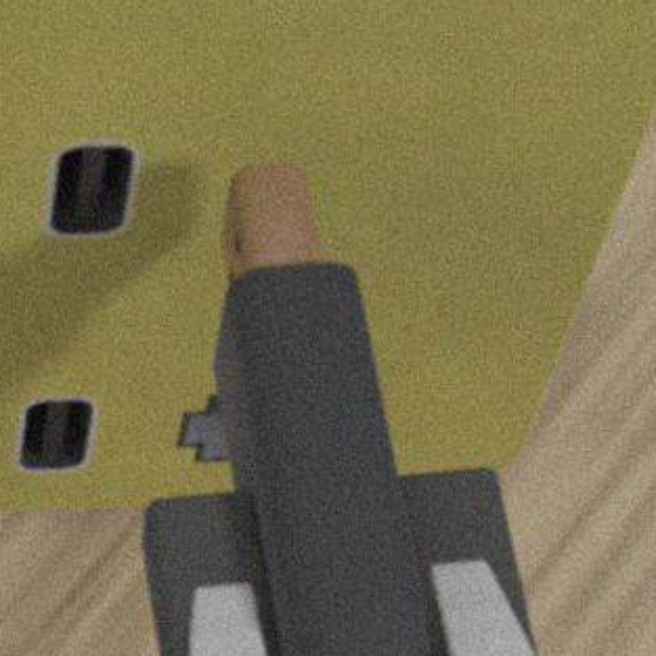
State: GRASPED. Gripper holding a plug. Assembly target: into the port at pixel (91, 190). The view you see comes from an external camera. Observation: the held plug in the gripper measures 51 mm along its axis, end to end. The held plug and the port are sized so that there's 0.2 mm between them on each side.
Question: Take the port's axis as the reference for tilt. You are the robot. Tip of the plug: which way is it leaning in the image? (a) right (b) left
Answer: b

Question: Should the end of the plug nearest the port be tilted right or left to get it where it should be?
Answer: right

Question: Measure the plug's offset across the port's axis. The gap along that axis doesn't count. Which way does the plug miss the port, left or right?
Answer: right

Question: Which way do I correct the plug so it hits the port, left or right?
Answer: left

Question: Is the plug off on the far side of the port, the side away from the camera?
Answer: No

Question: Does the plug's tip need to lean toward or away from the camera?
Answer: It needs to lean away from the camera.

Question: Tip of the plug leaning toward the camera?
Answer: Yes

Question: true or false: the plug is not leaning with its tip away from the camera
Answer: true
